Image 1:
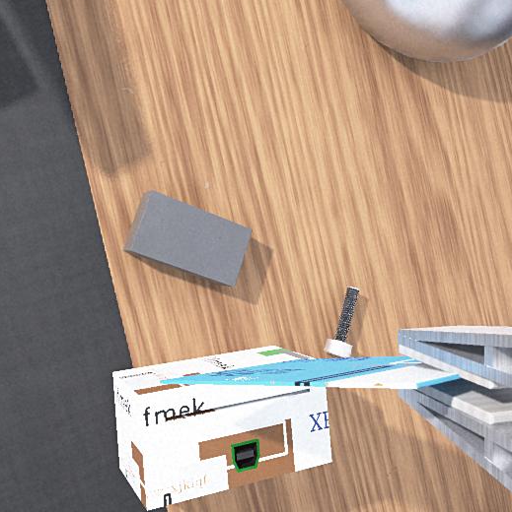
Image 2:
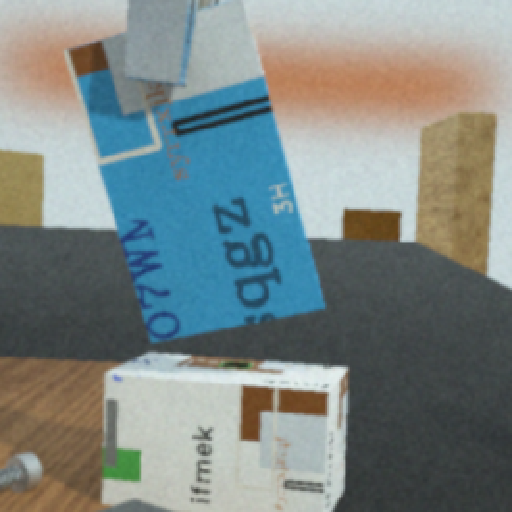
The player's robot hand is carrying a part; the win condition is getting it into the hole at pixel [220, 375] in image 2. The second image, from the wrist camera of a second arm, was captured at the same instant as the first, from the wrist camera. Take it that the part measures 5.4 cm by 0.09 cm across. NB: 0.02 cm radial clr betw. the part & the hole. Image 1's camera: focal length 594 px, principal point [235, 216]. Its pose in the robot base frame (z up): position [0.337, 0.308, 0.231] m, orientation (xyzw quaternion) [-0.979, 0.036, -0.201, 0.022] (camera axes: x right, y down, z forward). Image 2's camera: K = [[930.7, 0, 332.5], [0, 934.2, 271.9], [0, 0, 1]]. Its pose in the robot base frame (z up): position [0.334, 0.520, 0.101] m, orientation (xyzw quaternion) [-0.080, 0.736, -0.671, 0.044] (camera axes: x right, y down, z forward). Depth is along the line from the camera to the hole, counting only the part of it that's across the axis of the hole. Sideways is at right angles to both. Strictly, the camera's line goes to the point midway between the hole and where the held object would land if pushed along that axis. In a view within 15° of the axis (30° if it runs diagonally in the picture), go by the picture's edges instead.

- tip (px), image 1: [234, 370]
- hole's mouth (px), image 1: [242, 404]
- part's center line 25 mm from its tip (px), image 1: [289, 369]
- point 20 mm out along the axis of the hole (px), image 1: [267, 419]
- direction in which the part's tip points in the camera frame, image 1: [-0.61, 0.21, 0.76]
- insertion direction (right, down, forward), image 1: [-0.39, 0.06, 0.92]
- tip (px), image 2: [236, 326]
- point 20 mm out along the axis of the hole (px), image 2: [222, 310]
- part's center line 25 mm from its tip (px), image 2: [212, 242]
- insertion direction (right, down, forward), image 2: [-0.04, 0.99, 0.10]
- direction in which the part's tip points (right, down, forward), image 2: [0.25, 0.95, 0.18]
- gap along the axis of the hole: 18.3 mm
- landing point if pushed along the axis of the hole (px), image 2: [234, 389]
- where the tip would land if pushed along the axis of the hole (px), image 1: [213, 360]
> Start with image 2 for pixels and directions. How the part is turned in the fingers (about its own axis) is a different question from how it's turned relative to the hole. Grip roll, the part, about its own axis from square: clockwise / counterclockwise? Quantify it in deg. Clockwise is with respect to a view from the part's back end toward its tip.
2 degrees clockwise
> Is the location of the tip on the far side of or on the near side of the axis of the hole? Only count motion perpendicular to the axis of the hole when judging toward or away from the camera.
near side
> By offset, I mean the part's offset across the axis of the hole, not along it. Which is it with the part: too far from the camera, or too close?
Too close to the camera, 18.4 mm.
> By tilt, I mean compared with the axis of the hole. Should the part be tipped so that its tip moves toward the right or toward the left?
Its tip should move toward the left.
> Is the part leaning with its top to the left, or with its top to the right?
Top to the left
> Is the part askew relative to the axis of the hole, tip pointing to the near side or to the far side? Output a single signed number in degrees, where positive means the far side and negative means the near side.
3
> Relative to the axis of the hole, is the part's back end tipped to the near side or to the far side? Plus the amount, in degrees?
3 degrees to the near side
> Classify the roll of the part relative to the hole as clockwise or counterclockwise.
clockwise
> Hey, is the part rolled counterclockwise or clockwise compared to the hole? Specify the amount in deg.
4 degrees clockwise
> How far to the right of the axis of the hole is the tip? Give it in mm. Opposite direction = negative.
4.1
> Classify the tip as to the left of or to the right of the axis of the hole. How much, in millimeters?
4.1 mm right
